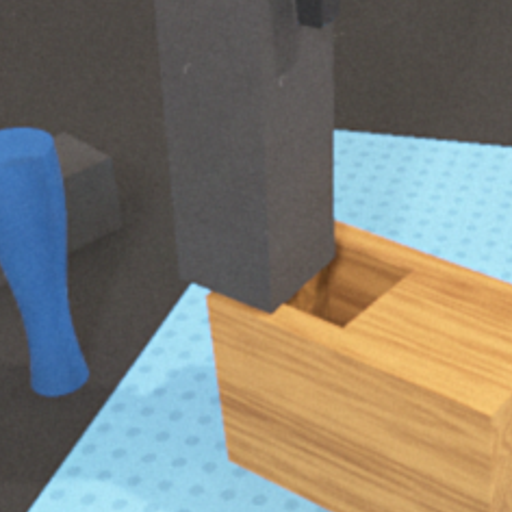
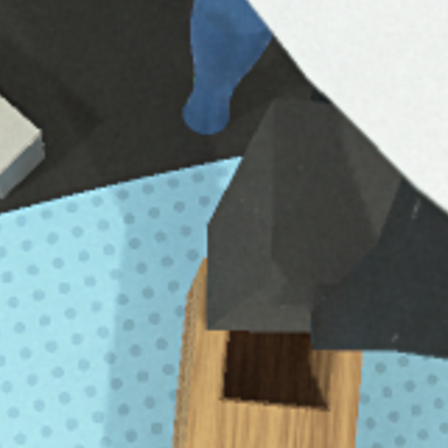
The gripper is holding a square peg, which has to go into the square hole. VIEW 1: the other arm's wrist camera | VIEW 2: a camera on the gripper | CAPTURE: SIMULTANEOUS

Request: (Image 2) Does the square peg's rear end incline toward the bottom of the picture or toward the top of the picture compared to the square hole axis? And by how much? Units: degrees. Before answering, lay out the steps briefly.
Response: Tip at (259, 278)
50 mm back along its center line: (297, 247)
If it were straight, that would be at (298, 232)
The difference has a component of 14.7 px toward the bottom of the picture
At about 4.37 px/mm, that's 14.7 / 4.37 = 3.4 mm
Its rear end leans asin(3.4 / 50) = 4° that way, so its tip points toward the top of the picture
So: 4 degrees down

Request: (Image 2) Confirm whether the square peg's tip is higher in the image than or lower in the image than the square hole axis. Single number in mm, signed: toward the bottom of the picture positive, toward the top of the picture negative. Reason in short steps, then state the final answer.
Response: Tip at (259, 278), square hole at (281, 349)
Gap along the axis ≈ 1.2 mm
Pushed straight in, it lands at (258, 279)
Its miss has a component of 69.1 px toward the top of the picture
Scale that way ≈ 3.51 px/mm
Offset = 69.1 / 3.51 = 19.7 mm
So: -19.7

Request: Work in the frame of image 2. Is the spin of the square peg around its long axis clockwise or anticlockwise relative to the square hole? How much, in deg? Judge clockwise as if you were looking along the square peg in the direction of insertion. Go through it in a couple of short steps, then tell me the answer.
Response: Across its tip, its midline runs from (258, 331) to (259, 226)
Matched to the square hole, that would run from (253, 330) to (264, 227)
So it's rolled about 5° anticlockwise
So: 5 degrees anticlockwise
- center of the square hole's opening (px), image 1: (333, 278)
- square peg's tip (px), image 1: (258, 267)
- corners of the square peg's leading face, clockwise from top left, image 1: (179, 278), (246, 225), (334, 257), (271, 314)
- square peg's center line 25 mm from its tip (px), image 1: (254, 190)
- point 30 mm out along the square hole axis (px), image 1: (325, 182)
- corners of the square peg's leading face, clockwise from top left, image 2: (207, 224), (311, 229), (310, 332), (205, 330)
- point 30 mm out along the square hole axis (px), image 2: (305, 334)
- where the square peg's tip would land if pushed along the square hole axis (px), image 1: (259, 271)

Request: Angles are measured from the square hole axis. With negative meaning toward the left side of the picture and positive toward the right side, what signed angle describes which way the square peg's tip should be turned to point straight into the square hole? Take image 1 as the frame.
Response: +3°

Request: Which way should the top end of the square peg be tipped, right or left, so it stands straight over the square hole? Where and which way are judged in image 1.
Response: It should be tipped left.
